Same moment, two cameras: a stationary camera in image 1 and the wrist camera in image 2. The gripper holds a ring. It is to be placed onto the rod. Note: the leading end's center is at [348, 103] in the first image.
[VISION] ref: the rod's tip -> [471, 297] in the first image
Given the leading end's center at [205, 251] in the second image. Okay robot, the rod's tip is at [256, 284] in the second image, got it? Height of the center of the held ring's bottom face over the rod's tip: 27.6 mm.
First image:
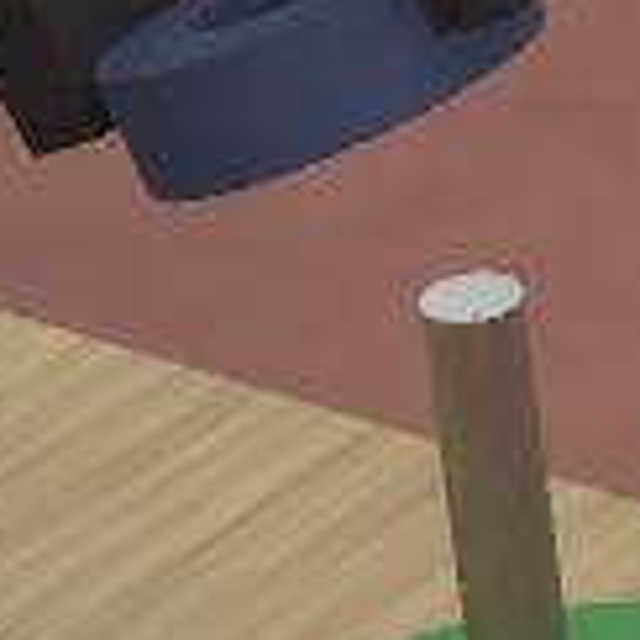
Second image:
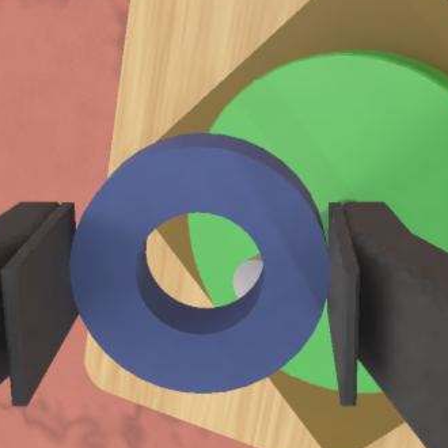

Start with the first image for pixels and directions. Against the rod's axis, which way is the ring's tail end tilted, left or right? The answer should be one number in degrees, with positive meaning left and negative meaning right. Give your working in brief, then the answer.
Leading end at [348, 103]
10 mm back along its center line: [304, 9]
If it were straight, that would be at [335, 7]
The difference has a component of 30.3 px left
At about 10.56 px/mm, that's 30.3 / 10.56 = 2.9 mm
Its tail end leans asin(2.9 / 10) = 17° that way, so its leading end points right
Answer: 17
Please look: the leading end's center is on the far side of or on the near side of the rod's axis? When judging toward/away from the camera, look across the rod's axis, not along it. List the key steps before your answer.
The first image: leading end at [348, 103], rod at [471, 297]
The second image: leading end at [205, 251], rod at [256, 284]
Let g be the gap along the axis, d the offset away from the first image's camera, and s the offset to the right in the first image
s ≈ -9.3 mm
In the first image it looks 19.8 mm out along the axis: 0.89 g + 0.45 d = 19.8
In the second image it looks -9.8 mm across the axis (down is positive): 0.99 d - 0.1 s = -9.8
Solving: g = 27.7 mm, d = -10.8 mm
Answer: Near side
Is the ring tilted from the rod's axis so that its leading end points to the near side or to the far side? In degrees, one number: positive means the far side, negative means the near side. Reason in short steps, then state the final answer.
If it were straight, the ring would be seen about 65° from end-on
It's seen about 79° from end-on
Its tail end leans 79 - 65 = 14° to the far side, so its leading end points to the near side
Answer: -14
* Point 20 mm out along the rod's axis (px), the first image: [447, 115]
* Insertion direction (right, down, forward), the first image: [0.09, 0.89, 0.46]
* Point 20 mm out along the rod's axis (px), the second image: [215, 314]
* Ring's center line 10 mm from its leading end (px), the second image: [201, 269]
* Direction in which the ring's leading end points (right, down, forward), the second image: [0.00, -0.28, 0.96]
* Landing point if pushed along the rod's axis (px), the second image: [264, 217]
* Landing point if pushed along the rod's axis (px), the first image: [384, 359]
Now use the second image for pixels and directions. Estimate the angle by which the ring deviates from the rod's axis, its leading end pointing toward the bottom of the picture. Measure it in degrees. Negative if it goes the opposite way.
-1
